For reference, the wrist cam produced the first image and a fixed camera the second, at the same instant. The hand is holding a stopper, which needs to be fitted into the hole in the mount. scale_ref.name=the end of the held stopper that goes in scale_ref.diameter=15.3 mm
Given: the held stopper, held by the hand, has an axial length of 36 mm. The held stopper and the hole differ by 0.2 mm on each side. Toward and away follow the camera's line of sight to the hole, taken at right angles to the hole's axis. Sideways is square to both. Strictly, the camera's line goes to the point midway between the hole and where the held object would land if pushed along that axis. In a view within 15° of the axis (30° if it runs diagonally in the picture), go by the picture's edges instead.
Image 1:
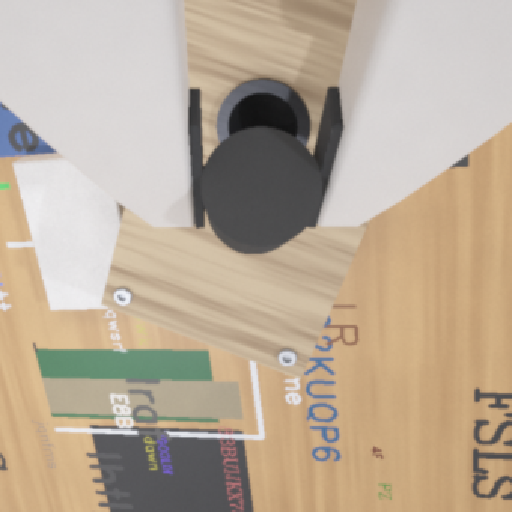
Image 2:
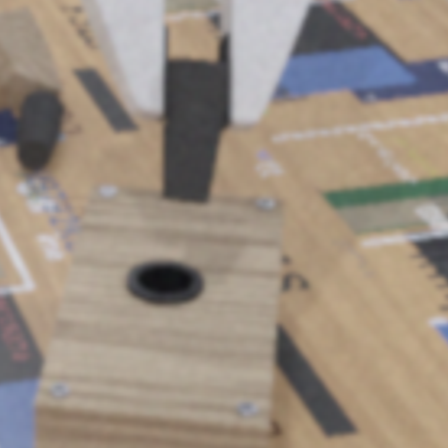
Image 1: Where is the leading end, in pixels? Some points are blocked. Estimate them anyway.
(248, 222)
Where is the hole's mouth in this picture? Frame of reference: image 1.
(262, 127)
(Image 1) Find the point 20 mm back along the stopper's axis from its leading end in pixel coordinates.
(254, 205)
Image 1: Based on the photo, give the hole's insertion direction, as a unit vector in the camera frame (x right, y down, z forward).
[0.22, -0.38, 0.90]
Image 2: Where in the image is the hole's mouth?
(165, 279)
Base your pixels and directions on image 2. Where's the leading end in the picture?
(185, 201)
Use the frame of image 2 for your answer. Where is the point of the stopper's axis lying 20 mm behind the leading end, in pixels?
(193, 124)
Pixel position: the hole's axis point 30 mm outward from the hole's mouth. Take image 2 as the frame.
(168, 181)
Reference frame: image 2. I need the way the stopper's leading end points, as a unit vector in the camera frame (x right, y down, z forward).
[-0.12, 0.99, -0.07]
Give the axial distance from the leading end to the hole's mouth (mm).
30 mm
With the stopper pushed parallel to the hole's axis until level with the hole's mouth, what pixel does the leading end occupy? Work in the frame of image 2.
(180, 300)
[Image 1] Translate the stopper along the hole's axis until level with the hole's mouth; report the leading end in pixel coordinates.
(269, 175)
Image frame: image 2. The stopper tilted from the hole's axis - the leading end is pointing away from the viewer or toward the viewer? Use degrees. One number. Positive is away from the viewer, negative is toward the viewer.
-31
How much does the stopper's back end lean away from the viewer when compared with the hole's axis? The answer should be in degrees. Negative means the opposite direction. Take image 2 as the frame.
31
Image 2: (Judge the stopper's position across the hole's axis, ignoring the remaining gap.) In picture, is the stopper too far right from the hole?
Yes
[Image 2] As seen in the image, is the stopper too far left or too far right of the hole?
Too far right
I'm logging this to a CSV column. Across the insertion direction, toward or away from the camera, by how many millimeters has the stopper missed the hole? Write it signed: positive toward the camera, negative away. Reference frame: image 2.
10
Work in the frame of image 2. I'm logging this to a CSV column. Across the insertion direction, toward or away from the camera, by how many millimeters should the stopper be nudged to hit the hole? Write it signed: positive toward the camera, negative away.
-10
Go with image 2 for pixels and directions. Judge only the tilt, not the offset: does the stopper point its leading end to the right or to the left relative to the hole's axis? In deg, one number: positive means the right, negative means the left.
-4
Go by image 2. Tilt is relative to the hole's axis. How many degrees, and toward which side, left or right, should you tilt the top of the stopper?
4 degrees, left
